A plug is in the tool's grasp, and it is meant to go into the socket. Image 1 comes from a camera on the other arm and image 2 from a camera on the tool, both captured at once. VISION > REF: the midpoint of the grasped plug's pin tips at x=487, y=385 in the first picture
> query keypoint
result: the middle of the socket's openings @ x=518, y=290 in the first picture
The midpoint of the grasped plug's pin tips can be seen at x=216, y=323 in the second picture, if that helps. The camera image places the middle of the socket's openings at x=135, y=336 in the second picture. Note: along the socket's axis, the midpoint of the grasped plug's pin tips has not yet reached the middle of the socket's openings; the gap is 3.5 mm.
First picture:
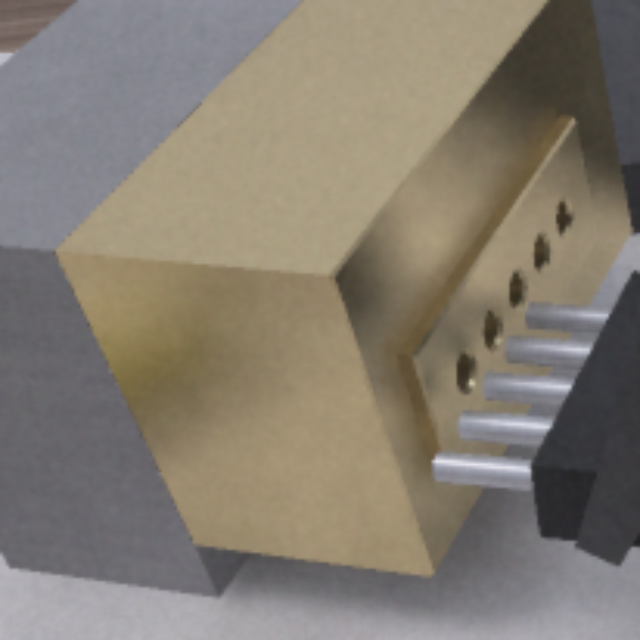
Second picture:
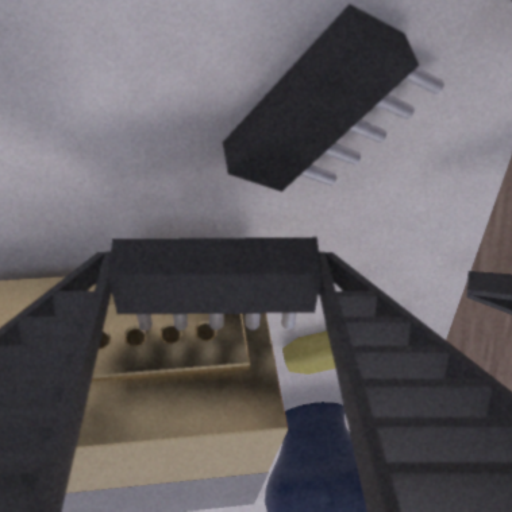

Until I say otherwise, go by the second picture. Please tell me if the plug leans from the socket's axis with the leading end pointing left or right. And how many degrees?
5° right
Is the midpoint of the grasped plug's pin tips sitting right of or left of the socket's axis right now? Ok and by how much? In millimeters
18.1 mm right
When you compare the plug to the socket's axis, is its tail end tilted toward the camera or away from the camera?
Away
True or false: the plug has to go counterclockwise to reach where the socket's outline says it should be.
True.
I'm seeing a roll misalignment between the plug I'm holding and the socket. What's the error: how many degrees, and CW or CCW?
7° CW
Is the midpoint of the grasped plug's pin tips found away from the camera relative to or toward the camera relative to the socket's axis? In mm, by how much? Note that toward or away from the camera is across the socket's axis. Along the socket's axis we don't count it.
2.4 mm away
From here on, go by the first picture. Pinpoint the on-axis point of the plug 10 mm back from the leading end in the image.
x=573, y=393
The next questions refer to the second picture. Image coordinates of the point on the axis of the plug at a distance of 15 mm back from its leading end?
x=215, y=287
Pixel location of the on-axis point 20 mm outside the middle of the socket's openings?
x=133, y=291
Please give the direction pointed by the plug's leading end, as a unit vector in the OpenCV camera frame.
[0.01, 0.66, 0.75]
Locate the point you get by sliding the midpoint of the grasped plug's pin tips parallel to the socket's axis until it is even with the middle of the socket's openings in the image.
x=215, y=330
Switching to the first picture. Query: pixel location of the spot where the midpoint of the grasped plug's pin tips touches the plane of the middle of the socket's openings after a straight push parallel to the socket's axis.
x=458, y=382
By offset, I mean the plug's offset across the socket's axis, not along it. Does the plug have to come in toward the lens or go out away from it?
out
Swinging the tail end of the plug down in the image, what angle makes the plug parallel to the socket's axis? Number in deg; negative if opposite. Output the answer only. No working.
1
